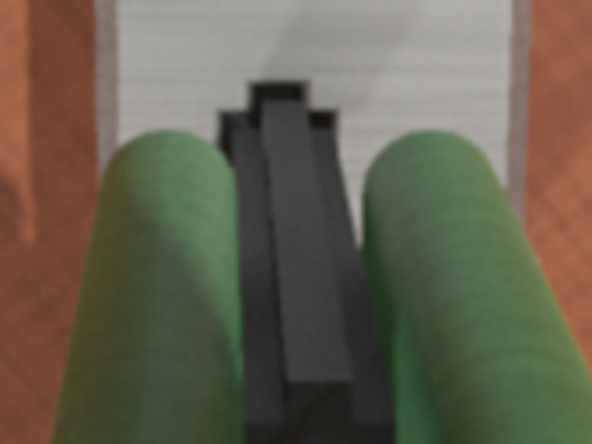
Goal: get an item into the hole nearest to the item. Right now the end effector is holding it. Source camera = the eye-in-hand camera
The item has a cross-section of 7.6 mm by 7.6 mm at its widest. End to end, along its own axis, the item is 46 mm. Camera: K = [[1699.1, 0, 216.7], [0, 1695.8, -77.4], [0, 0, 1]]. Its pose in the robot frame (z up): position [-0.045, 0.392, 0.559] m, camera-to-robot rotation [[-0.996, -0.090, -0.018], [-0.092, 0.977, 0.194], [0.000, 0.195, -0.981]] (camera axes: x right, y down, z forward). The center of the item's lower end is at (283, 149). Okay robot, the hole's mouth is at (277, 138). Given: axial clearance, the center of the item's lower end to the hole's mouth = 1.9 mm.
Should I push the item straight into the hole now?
Yes. It's lined up and straight, so push it straight in.
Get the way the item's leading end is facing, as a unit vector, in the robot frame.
[0.00, 0.00, -1.00]
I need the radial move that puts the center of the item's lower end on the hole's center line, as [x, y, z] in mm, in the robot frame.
[0.4, -0.2, 0.0]
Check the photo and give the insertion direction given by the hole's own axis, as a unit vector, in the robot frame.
[0.00, 0.00, -1.00]
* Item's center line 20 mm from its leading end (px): (295, 252)
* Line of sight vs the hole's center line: 19°
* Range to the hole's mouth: 13.1 cm
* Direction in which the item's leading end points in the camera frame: [0.00, -0.19, 0.98]
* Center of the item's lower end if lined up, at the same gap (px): (278, 147)
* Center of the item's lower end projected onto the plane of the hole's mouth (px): (282, 141)
